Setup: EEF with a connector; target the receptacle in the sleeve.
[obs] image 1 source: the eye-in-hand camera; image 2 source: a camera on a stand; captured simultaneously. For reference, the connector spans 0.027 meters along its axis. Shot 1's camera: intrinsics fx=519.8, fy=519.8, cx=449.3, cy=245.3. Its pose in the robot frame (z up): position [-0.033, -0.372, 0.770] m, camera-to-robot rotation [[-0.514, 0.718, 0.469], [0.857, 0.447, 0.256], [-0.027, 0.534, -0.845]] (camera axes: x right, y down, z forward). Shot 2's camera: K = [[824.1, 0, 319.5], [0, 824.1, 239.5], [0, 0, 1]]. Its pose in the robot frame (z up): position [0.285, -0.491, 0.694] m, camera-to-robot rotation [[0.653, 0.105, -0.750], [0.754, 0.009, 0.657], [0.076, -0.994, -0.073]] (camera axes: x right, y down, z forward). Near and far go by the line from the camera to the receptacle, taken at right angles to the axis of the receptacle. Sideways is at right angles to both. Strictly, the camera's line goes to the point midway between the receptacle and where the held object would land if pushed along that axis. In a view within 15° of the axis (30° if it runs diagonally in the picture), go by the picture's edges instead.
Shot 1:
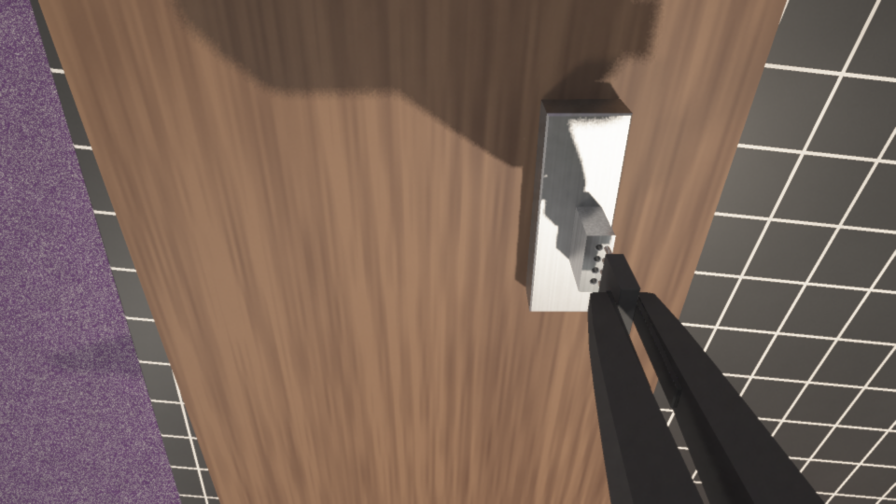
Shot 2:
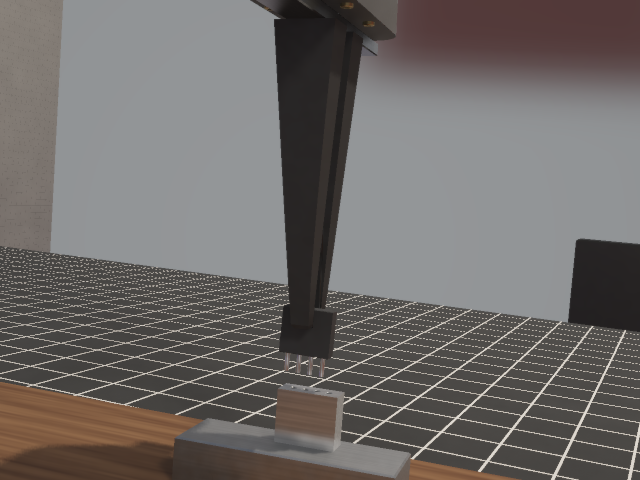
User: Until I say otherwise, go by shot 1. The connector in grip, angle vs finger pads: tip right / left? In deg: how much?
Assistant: Left, 1.7 deg
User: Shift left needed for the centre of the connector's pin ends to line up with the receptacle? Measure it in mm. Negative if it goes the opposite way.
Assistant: 2
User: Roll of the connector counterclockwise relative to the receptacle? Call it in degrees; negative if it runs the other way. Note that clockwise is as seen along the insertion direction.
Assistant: 0.0
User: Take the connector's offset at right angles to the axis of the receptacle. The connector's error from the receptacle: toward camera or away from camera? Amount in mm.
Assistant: Toward camera, 3 mm.
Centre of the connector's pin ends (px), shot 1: (603, 265)
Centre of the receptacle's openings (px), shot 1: (596, 264)
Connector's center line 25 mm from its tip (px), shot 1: (623, 311)
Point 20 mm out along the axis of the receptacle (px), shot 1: (608, 297)
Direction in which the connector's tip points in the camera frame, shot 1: [0.00, -0.55, 0.83]
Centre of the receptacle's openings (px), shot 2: (311, 390)
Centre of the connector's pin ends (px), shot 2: (303, 373)
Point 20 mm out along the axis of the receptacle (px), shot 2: (314, 342)
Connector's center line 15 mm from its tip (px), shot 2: (307, 337)
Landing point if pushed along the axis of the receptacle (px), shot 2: (302, 388)
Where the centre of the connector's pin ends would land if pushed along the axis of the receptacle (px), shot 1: (599, 255)
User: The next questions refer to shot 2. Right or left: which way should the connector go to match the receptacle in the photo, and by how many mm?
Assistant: Right, 4 mm
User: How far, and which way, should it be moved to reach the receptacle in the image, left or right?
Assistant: 4 mm right
